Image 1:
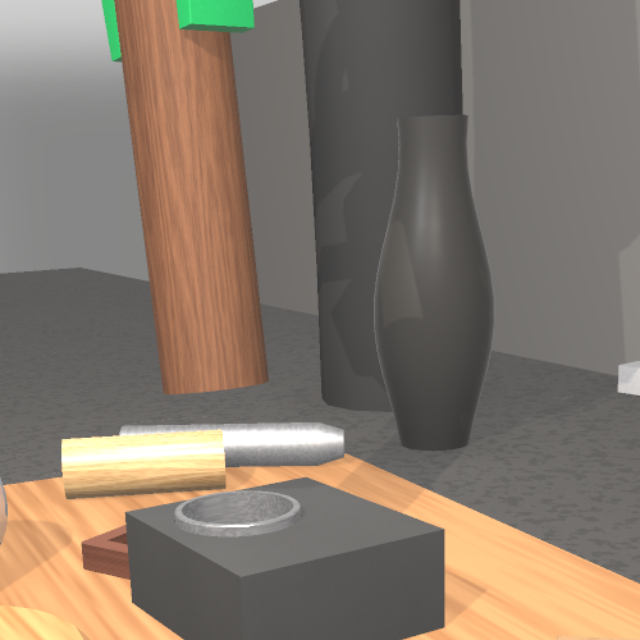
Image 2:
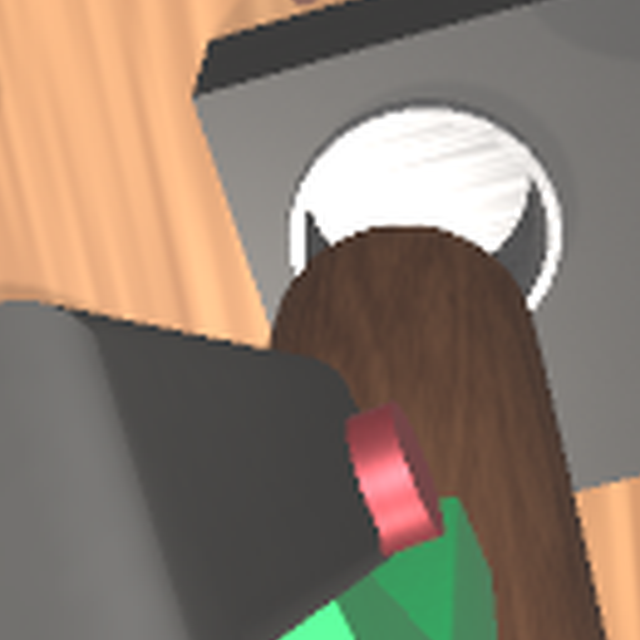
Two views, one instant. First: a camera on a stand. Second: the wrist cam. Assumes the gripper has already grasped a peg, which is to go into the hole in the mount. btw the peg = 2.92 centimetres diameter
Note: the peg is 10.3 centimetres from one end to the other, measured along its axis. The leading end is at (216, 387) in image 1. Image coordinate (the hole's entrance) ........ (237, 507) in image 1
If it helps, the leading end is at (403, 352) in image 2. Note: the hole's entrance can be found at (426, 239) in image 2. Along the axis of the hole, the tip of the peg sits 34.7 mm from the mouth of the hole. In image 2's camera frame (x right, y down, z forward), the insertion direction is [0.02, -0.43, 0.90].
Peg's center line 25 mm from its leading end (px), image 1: (205, 295)
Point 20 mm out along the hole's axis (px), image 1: (234, 438)
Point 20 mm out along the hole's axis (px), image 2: (434, 302)
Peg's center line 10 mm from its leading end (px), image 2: (403, 383)
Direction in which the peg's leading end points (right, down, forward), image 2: [0.07, -0.32, 0.95]
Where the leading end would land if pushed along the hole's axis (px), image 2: (394, 234)
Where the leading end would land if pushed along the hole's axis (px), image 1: (222, 508)

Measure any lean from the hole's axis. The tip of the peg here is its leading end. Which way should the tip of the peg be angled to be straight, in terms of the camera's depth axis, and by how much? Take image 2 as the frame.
Toward the camera, 7°

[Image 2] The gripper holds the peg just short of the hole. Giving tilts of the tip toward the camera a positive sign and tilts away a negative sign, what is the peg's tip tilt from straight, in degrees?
-7°

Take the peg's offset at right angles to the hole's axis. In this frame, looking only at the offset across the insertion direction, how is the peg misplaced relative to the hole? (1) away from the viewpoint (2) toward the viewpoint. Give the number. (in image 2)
2

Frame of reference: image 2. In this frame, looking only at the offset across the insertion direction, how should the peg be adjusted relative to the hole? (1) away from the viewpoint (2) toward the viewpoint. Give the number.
1
